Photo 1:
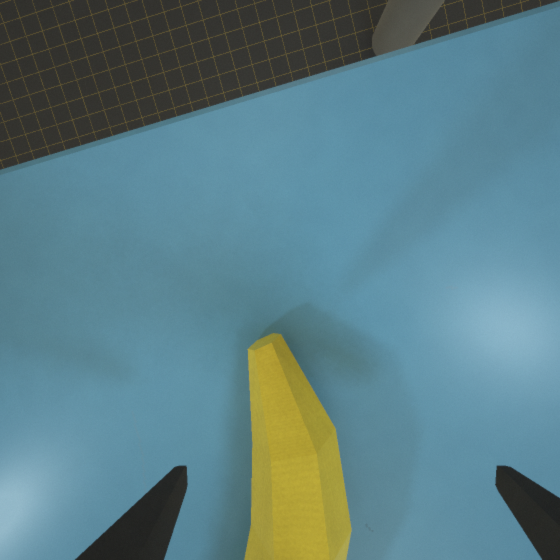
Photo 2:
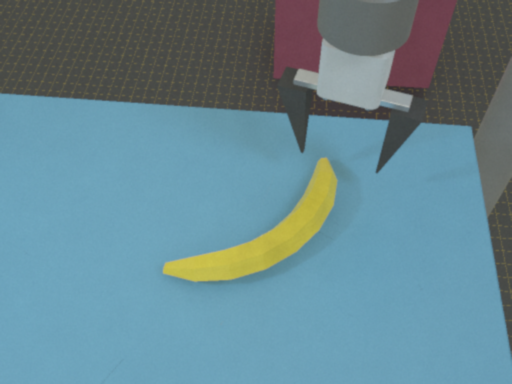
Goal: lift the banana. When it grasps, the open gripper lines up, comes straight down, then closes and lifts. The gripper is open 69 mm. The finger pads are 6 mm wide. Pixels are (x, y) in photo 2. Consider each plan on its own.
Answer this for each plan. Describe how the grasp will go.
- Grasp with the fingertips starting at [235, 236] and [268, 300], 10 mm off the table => It's held firmly, and lifts cleanly.
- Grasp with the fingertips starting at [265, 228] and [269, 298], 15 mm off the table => It slips out of the fingers as they lift.
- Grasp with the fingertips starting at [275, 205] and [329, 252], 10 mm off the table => It's held firmly, and lifts cleanly.
